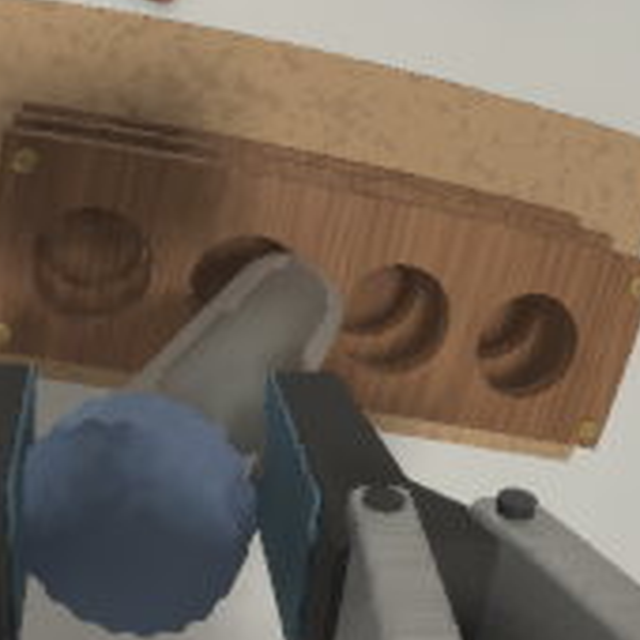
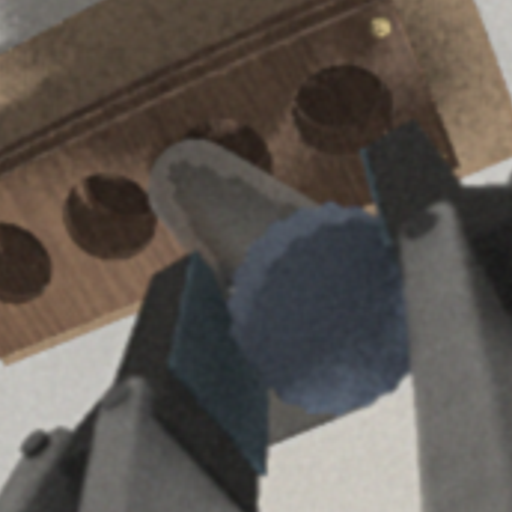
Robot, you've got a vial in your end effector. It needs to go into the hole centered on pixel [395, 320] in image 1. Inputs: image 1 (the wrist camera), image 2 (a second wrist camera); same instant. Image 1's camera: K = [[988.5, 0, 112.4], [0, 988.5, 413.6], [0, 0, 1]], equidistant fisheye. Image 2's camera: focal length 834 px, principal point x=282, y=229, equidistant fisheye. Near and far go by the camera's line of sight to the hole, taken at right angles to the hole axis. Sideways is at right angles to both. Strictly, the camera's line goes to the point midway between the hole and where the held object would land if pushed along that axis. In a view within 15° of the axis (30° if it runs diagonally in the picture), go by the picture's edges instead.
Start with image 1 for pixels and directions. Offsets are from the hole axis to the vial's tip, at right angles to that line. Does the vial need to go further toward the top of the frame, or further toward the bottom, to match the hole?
Further toward the bottom

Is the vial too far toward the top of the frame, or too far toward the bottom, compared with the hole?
Too far toward the top

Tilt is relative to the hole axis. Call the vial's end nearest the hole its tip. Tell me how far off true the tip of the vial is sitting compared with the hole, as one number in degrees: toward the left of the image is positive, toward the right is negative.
-20.9°

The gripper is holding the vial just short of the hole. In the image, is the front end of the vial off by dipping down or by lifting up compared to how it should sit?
down

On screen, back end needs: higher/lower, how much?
Lower, 1.9°

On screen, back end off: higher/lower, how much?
Higher, 1.9°

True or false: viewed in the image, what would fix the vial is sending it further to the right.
True

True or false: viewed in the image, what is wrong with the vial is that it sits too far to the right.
False

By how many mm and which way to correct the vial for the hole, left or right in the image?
25.7 mm right
